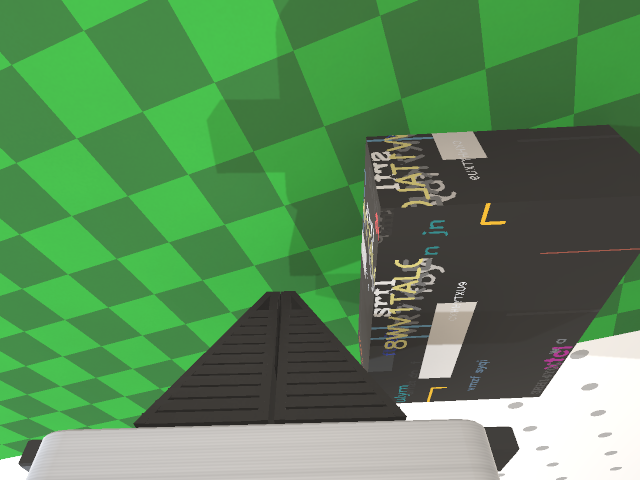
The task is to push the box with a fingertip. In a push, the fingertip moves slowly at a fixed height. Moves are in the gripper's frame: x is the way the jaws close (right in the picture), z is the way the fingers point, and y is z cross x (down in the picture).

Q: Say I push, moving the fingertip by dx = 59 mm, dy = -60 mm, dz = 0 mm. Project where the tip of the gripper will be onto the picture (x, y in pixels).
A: (512, 142)

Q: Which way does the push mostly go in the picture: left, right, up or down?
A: right

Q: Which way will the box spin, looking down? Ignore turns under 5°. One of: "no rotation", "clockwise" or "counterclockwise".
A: clockwise
